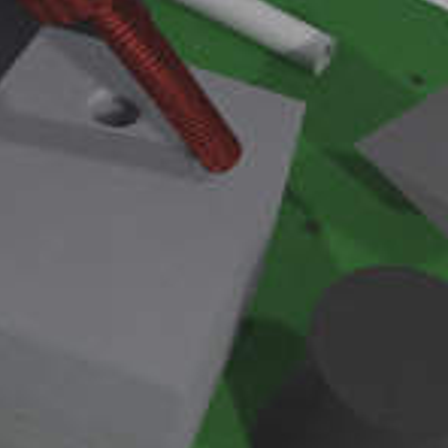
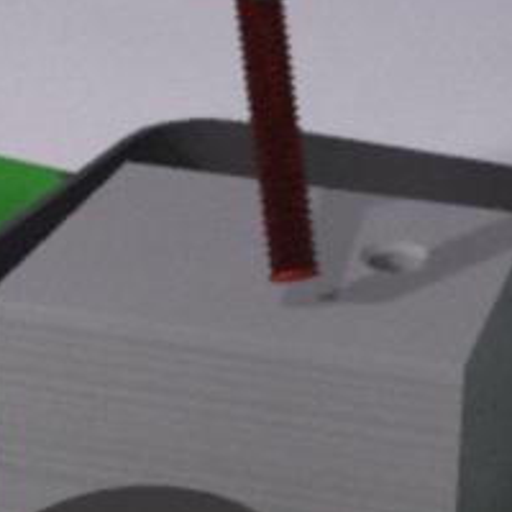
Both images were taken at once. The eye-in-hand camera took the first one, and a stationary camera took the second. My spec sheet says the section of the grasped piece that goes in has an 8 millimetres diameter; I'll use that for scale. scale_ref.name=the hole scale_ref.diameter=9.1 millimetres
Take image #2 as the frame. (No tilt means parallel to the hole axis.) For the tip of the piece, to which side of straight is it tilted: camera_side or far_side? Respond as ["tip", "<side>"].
["tip", "camera_side"]
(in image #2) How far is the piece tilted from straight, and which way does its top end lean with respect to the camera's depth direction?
31 degrees, top end away from the camera
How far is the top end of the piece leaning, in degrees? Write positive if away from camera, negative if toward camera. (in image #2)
+31°
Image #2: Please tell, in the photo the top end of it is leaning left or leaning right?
left
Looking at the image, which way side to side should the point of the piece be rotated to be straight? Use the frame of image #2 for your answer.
Left
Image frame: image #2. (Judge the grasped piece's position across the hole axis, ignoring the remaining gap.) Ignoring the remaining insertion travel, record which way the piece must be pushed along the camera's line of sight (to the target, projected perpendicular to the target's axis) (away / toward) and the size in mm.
Away, 20.4 mm
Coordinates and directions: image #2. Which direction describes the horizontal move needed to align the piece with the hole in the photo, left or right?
Right
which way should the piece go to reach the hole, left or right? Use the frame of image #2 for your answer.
right
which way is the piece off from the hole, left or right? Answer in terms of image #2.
left
